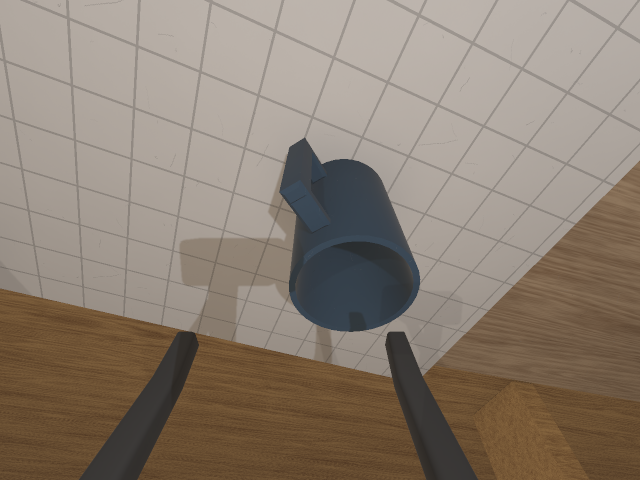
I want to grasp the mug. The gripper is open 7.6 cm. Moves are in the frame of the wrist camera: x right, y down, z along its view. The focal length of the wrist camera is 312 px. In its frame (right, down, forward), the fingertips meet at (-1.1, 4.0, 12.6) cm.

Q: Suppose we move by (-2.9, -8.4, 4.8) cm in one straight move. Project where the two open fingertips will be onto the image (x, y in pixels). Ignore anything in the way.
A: (179, 160) and (316, 161)

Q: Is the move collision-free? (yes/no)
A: no

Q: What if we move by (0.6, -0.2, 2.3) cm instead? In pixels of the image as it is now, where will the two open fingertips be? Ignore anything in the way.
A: (229, 320) and (389, 320)

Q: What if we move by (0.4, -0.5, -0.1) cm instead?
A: (205, 328) and (396, 327)
